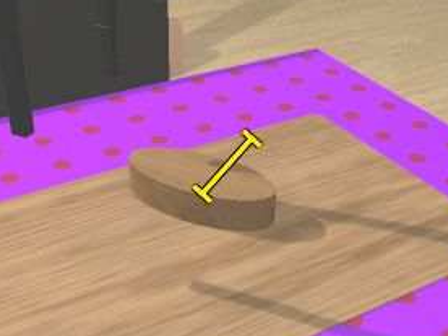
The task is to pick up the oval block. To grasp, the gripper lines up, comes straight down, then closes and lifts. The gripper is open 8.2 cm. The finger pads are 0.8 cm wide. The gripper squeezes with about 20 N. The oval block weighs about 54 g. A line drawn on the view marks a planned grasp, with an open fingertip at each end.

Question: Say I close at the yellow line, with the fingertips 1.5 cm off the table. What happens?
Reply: A finger hits the oval block on the way in.
